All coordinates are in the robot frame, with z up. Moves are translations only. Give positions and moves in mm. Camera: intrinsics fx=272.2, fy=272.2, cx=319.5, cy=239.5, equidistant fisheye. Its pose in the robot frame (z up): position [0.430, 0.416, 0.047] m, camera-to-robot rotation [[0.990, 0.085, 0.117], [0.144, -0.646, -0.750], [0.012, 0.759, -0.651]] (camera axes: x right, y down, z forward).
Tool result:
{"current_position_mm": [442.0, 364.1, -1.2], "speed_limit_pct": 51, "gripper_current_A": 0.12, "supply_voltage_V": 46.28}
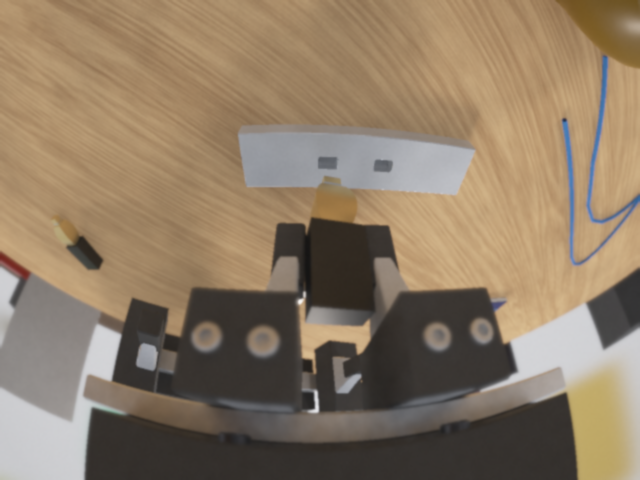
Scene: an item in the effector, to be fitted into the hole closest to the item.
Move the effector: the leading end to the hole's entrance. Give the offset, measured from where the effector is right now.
[-1.1, 2.1, -7.2]
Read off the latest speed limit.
51%
